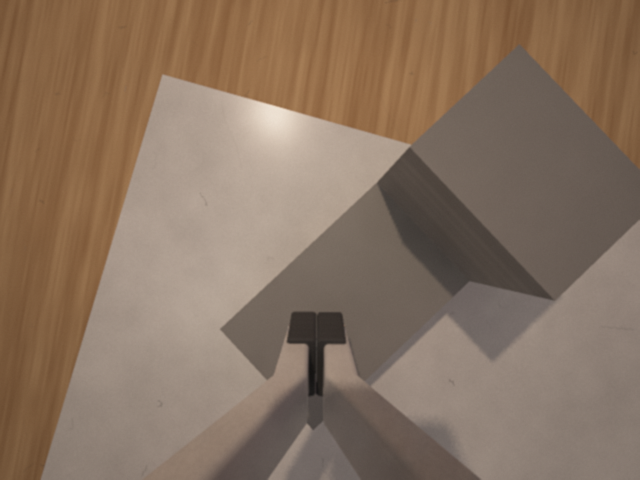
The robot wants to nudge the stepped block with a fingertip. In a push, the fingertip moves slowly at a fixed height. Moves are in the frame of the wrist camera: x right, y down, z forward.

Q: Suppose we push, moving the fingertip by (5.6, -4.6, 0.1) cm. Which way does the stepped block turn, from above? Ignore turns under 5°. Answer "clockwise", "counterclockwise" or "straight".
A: straight
